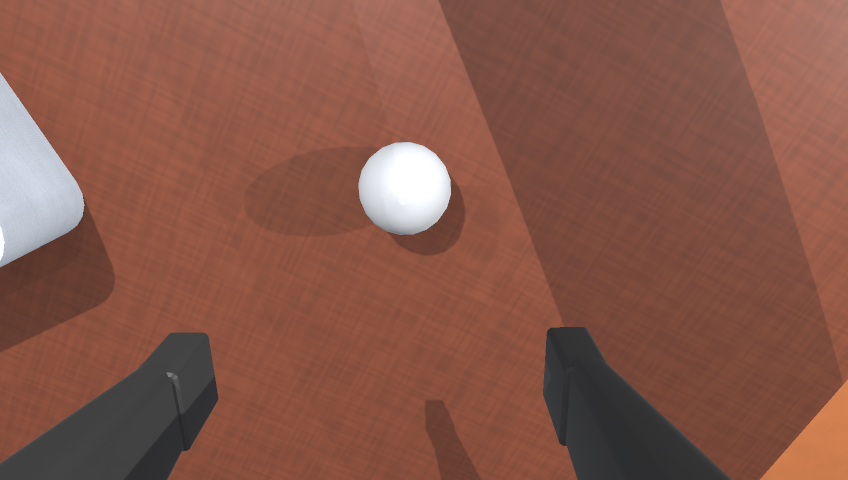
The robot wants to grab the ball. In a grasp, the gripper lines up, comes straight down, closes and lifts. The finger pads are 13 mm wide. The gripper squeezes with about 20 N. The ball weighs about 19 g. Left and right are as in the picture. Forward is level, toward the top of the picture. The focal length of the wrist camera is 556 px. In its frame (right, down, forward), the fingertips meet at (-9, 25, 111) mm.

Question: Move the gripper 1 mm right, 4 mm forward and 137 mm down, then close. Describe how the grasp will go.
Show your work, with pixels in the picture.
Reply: Open fingertips: (329, 186) and (482, 184)
Their height above the table: 18 mm
Way in: clear.
The fingers overlap it by 21 mm from their tips.
Width at the pads: 38 mm
Once gripped, the pads press on it head-on.
Weight: about 19 g
Center of mass: (404, 188), 1 mm horizontally from the middle of where it's gripped
The pads can hold that.
Answer: It's held firmly, and lifts cleanly.

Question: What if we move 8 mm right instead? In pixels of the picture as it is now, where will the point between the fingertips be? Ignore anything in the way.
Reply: (417, 365)

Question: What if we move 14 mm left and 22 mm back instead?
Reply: (316, 454)

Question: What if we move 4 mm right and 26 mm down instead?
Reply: (403, 308)

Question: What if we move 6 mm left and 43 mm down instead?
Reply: (368, 279)

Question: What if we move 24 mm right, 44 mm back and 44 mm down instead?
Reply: (474, 412)

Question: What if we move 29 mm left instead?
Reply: (232, 364)

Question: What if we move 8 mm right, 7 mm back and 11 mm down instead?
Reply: (420, 365)

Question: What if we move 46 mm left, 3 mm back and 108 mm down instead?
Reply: (280, 220)
